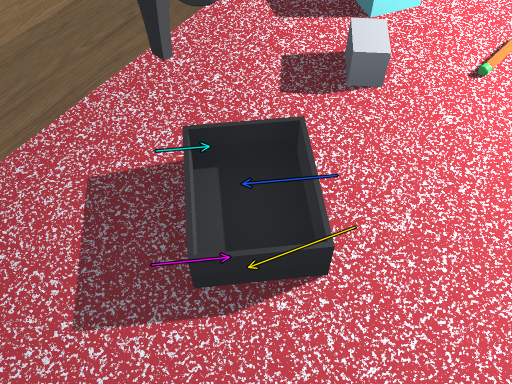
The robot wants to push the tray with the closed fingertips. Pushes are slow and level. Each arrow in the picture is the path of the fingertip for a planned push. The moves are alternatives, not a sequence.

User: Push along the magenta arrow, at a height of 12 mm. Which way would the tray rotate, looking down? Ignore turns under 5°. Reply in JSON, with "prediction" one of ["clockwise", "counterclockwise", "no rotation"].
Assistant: {"prediction": "counterclockwise"}

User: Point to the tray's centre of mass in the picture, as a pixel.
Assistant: (252, 201)

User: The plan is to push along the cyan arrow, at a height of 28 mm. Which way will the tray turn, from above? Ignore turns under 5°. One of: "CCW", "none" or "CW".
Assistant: CW

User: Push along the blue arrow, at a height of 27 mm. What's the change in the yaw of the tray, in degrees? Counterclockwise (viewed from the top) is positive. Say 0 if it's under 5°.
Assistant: 18
